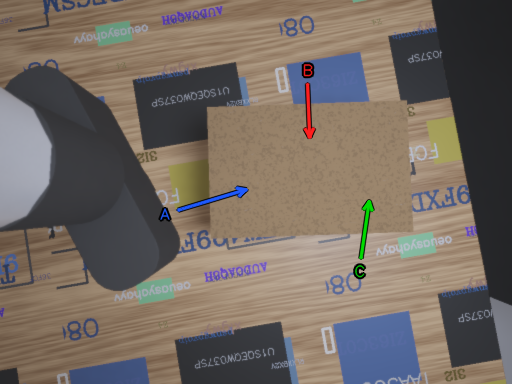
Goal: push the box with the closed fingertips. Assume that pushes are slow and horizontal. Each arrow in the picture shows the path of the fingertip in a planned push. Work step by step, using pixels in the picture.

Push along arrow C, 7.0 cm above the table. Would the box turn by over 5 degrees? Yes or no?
Center of mass: (302, 173)
Path: (361, 257) to (369, 201)
Looking along the push, its line passes 6.6 cm right of the center of mass.
Pushing on the right turns it counterclockwise.
Answer: Yes
